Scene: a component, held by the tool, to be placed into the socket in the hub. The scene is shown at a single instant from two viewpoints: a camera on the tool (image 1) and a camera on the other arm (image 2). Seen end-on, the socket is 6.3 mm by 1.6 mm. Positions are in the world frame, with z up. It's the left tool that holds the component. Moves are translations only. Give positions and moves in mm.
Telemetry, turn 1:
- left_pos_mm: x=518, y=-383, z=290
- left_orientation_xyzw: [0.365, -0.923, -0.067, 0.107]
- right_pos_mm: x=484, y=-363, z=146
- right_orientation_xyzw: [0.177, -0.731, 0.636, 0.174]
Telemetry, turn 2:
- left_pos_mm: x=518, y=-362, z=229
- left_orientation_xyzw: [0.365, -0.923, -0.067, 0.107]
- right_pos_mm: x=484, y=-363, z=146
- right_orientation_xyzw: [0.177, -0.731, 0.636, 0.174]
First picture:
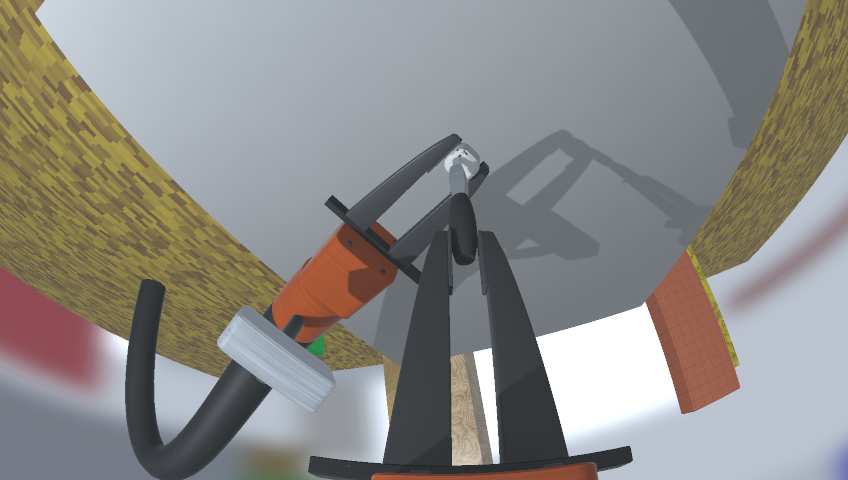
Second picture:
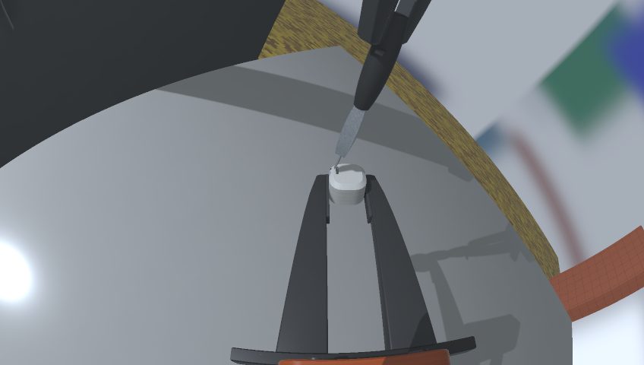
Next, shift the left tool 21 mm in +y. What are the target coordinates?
x=518, y=-341, z=229
